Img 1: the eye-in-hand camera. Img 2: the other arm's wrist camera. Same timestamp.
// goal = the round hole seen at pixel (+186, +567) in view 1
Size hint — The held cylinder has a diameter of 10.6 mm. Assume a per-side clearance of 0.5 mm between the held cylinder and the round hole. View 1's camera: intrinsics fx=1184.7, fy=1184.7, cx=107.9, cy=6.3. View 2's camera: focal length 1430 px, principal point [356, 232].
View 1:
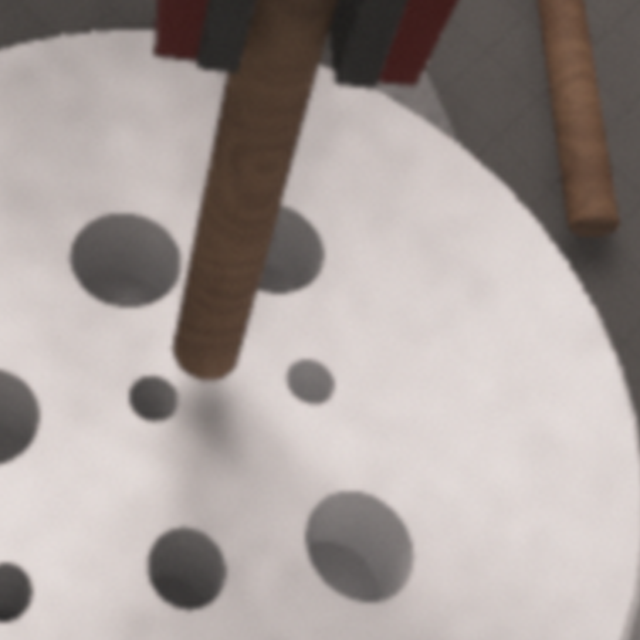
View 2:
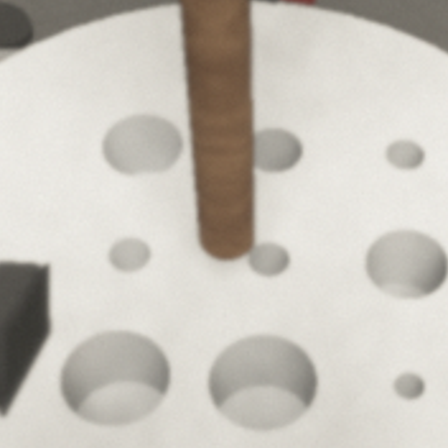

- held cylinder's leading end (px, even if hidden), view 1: [204, 353]
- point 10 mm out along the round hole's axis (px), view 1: [196, 539]
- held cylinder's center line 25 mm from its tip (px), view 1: [228, 255]
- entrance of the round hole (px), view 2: [274, 150]
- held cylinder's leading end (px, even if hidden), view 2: [227, 239]
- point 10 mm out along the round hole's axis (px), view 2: [274, 117]
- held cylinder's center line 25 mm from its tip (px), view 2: [223, 159]
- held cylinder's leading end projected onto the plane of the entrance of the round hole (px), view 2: [228, 266]
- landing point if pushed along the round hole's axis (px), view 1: [196, 382]
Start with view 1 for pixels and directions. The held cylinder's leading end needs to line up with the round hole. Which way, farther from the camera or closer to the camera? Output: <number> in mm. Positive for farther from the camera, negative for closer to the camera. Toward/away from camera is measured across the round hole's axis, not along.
-28.2
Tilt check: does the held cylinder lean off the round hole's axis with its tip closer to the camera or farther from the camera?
closer
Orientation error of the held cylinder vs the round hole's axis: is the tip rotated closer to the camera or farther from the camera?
closer
